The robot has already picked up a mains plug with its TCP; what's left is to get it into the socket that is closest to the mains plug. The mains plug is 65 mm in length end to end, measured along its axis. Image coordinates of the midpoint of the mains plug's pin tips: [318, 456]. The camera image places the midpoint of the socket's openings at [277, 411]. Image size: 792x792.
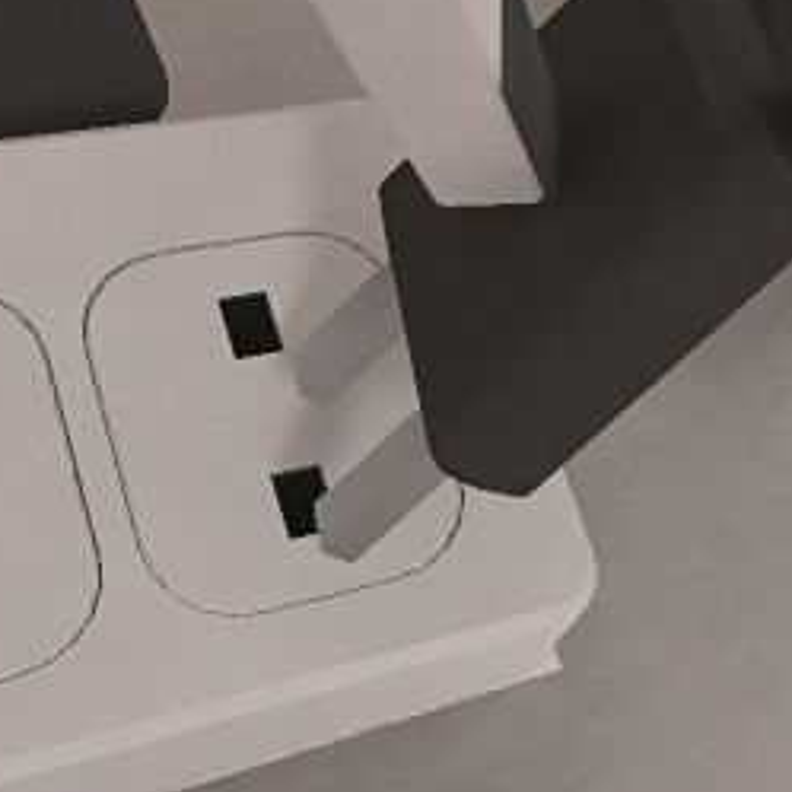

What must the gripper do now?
Swing the mains plug's back end 19° left and 29° closer to the camera, pivoting on its tip. Twist it 18° counterclockwise, as seen from its back end. Shift the mains plug 5.9 mm left and 7.8 mm farther from the camera. Then push it straight in.
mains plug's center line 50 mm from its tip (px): [645, 150]
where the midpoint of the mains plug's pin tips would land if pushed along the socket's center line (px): [300, 491]
